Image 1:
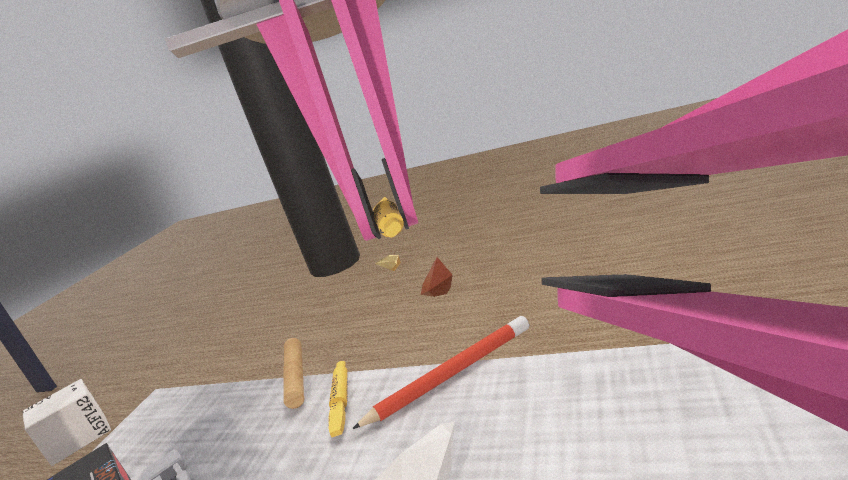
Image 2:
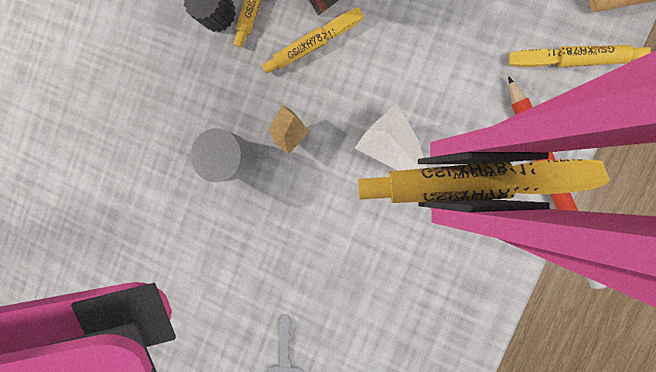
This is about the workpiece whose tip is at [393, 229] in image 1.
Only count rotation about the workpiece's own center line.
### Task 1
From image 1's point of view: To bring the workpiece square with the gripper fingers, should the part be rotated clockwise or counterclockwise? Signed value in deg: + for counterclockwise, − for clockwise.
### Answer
-26.6

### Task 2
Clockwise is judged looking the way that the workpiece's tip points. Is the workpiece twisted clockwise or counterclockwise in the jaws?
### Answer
Clockwise
